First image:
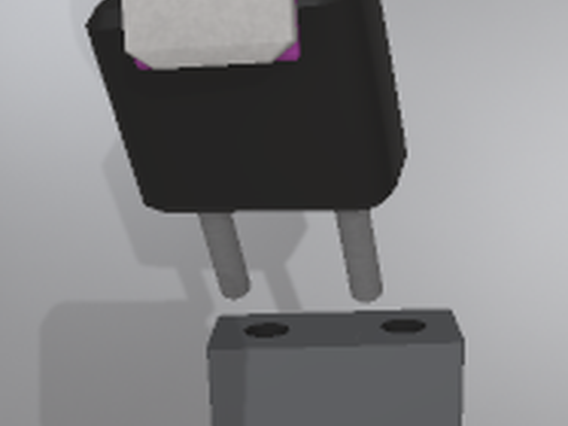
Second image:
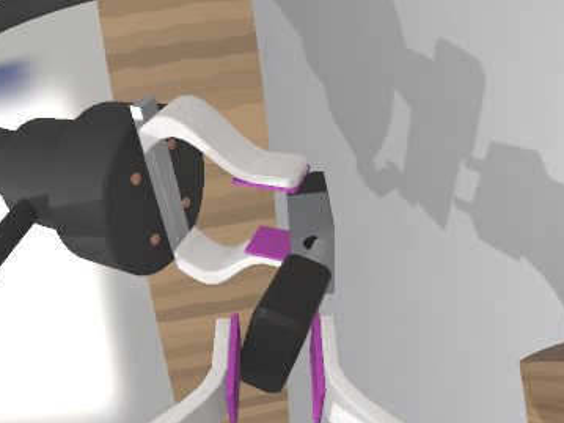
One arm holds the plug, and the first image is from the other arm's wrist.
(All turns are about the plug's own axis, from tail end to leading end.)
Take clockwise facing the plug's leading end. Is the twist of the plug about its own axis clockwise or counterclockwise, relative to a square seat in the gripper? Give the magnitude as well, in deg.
counterclockwise, 14°
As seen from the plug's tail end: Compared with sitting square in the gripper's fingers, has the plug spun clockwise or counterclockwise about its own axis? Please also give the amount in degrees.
clockwise, 14°
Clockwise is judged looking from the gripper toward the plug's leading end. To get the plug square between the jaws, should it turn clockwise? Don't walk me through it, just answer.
no
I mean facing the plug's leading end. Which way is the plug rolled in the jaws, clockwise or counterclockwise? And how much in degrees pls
counterclockwise, 14°
